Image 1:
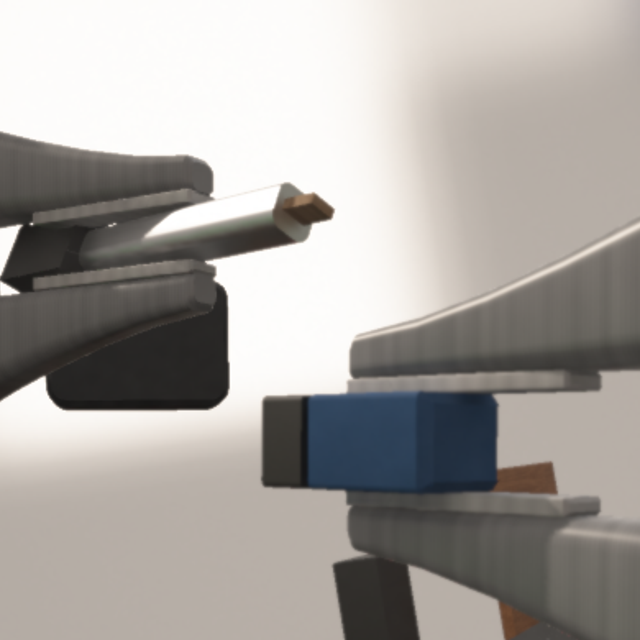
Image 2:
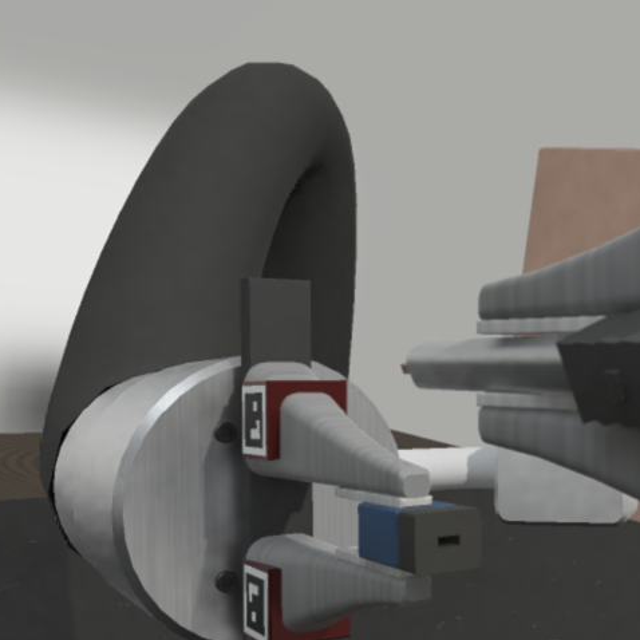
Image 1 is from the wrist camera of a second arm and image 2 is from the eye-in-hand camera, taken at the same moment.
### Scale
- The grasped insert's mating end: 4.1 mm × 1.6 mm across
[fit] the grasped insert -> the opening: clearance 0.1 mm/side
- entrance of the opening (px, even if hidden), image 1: x=303, y=441
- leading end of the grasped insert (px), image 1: x=323, y=205
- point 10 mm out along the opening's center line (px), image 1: x=246, y=441
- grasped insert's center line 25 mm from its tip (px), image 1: x=195, y=234
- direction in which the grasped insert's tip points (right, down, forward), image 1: [0.76, -0.03, -0.65]
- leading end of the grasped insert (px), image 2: x=411, y=364
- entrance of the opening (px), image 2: x=448, y=541
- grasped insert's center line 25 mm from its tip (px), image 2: x=499, y=364
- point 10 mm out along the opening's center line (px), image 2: x=479, y=548
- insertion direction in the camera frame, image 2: [-0.57, 0.04, 0.82]
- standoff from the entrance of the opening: 7.7 mm
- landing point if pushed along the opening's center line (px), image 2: x=390, y=365
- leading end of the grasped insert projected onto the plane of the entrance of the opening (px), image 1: x=368, y=197
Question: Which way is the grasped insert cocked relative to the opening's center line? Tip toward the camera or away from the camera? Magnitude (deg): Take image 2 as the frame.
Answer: 1° toward
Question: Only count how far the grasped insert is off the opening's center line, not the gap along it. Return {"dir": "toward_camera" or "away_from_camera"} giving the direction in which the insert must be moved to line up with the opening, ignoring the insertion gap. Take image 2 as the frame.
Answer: {"dir": "away_from_camera"}
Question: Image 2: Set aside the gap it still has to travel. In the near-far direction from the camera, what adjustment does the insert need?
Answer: Move it farther from the camera.
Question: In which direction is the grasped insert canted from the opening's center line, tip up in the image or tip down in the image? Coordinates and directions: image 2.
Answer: up
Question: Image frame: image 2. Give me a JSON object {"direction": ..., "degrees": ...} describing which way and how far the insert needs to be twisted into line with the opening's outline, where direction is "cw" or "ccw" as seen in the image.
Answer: {"direction": "cw", "degrees": 23}
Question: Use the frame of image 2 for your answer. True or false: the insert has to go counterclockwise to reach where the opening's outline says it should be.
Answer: False.
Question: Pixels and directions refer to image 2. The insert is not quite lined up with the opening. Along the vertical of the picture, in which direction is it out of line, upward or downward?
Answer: Upward
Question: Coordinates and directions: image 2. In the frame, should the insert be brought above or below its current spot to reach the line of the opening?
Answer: Below
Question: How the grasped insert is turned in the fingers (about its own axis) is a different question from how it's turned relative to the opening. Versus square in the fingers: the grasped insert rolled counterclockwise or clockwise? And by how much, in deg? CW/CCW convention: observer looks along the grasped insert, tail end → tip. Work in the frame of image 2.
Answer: 23° counterclockwise
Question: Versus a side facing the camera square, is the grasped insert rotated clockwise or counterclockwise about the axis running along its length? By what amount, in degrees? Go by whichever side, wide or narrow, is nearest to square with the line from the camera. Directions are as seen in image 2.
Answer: 23° counterclockwise
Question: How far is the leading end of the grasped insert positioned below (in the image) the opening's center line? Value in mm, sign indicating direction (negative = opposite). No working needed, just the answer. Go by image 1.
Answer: -27.8
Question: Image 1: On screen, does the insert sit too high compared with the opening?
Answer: Yes
